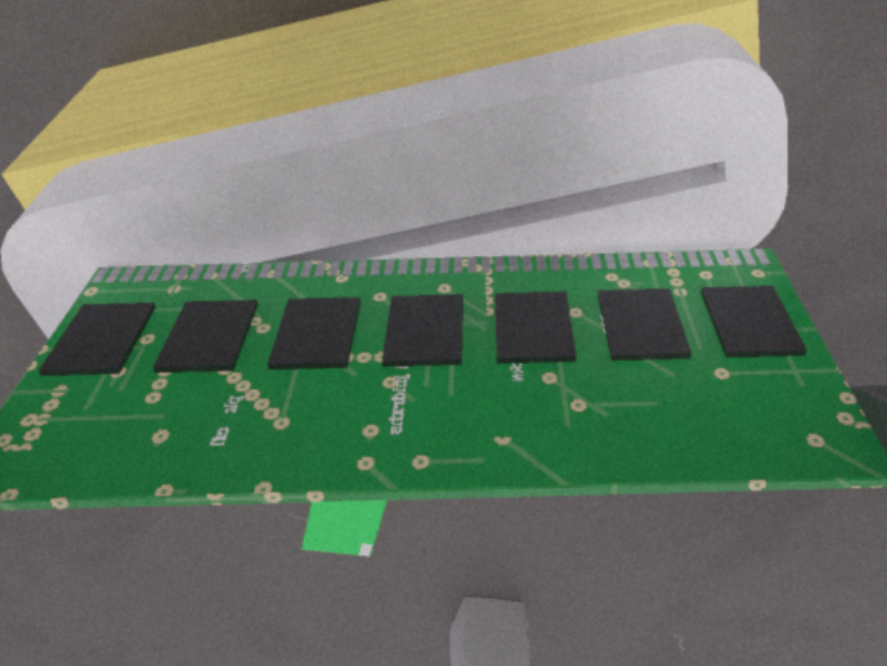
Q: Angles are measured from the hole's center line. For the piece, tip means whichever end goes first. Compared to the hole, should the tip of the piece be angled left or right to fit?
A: Left.
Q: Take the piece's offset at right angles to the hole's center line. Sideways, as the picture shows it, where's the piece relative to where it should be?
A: Too far right
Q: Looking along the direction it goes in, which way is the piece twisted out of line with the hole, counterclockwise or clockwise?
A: It's twisted 11° clockwise out of line.
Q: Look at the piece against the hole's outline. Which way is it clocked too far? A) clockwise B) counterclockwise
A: A
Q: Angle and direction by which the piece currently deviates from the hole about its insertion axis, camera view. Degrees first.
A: 11° clockwise
